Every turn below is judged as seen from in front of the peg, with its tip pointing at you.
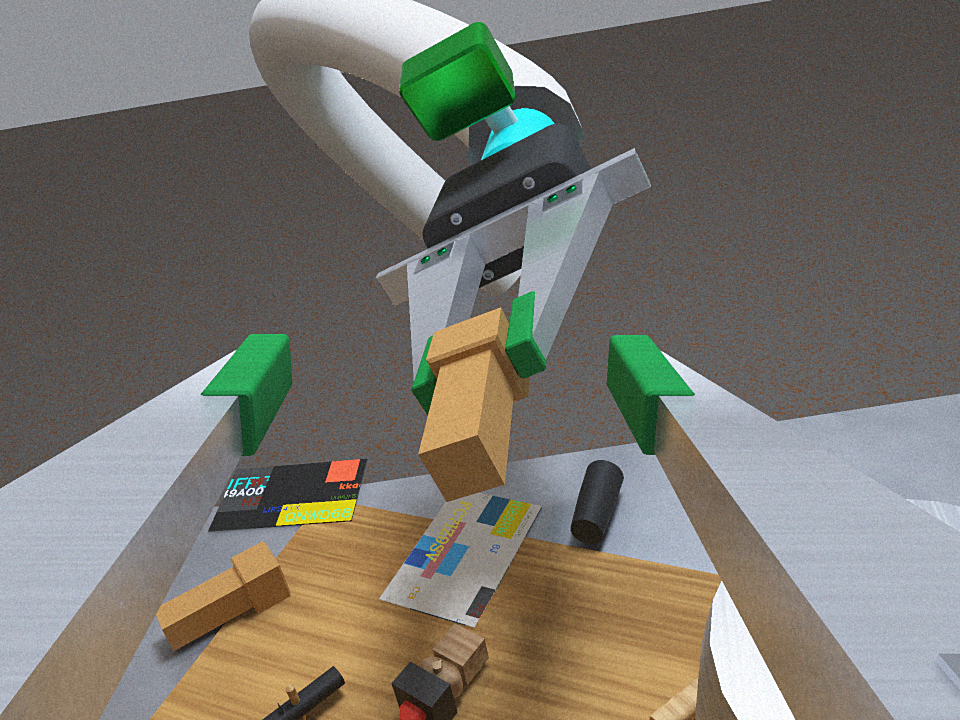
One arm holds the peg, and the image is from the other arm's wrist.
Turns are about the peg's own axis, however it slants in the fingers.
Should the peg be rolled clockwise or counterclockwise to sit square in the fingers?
Counterclockwise
